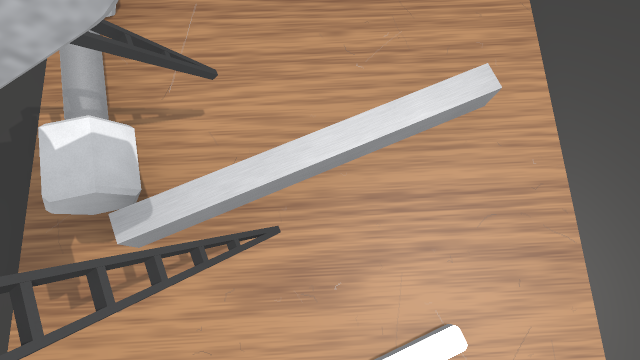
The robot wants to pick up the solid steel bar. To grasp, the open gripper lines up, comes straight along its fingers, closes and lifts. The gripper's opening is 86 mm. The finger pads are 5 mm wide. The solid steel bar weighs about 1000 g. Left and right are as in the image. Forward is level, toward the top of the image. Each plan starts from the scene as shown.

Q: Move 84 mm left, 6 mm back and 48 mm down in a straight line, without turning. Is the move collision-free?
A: No.

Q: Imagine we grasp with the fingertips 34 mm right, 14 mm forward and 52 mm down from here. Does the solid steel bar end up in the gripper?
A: Yes

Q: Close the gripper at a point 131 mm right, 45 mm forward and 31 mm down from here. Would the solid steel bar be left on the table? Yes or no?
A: Yes

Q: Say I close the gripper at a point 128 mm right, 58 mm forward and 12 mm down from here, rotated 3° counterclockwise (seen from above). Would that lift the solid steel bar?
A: No

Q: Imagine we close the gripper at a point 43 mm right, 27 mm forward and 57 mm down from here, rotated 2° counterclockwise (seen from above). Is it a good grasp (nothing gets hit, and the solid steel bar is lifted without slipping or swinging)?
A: Yes
